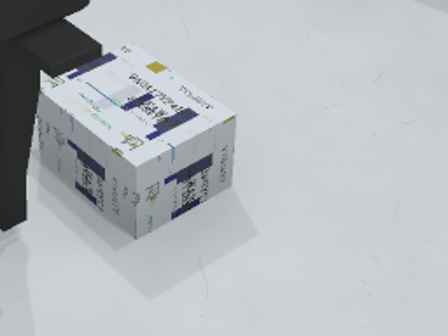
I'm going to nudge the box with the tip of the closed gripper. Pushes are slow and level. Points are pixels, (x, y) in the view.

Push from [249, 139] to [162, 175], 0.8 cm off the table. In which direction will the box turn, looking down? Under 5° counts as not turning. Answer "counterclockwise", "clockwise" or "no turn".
clockwise
